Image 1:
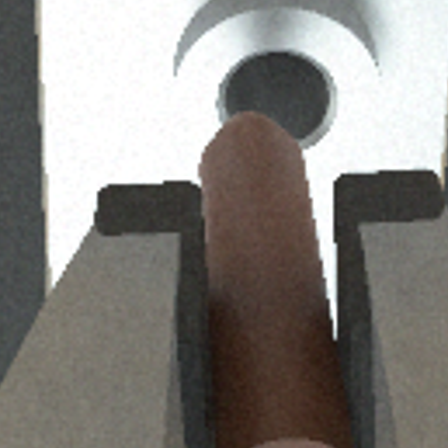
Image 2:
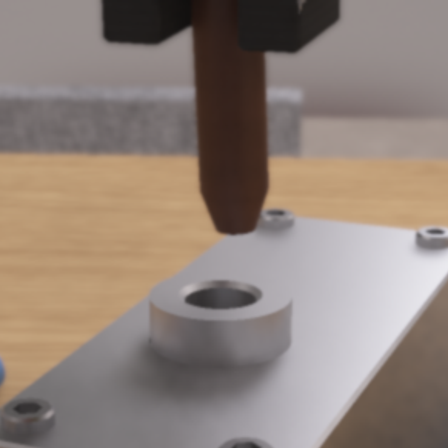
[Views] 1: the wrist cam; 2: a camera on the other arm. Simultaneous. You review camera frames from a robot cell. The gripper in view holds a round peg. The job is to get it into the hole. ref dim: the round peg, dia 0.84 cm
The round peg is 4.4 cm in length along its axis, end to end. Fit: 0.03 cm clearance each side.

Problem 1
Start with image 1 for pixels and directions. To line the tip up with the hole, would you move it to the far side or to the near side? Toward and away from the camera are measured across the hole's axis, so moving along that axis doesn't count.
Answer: far side
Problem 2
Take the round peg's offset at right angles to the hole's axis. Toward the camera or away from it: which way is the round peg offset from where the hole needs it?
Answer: Toward
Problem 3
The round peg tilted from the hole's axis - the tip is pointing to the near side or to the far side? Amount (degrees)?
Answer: 1 deg to the far side
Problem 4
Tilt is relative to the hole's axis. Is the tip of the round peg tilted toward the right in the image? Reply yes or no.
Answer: no
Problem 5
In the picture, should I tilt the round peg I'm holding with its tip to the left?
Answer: No
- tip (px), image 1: [248, 138]
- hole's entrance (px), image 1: [277, 103]
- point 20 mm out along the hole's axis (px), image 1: [285, 226]
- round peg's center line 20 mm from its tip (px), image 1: [264, 271]
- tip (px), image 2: [235, 228]
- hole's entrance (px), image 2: [220, 294]
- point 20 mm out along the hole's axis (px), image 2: [220, 137]
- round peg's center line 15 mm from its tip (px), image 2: [231, 105]
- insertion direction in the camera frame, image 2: [0.00, 0.92, 0.40]
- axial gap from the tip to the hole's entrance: 9.4 mm
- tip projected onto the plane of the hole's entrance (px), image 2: [235, 301]
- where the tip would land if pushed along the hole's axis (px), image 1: [246, 85]
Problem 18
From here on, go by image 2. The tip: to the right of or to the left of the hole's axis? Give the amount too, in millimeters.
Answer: 1.8 mm right
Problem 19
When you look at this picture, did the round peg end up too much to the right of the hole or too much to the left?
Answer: right
